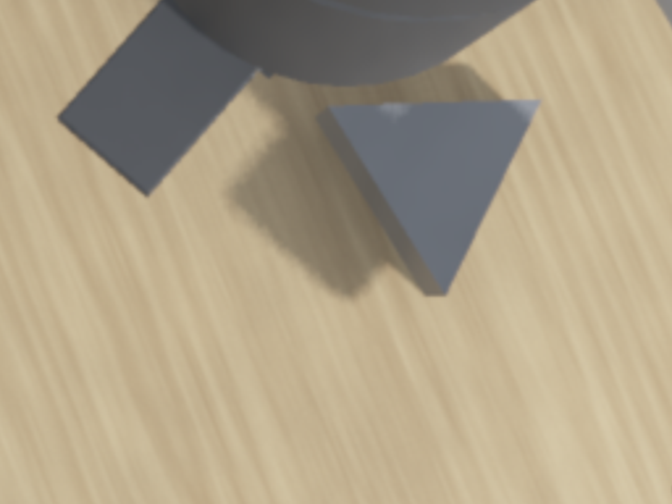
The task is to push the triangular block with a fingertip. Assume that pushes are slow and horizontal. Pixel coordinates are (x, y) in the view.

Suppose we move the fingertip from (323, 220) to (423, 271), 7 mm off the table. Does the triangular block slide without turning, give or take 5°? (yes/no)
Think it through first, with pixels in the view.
In the view, it goes mostly right.
The center of mass is at (428, 170).
The push's line passes below the center of mass.
Pushing right, below the center of mass, turns it counterclockwise.
Answer: no
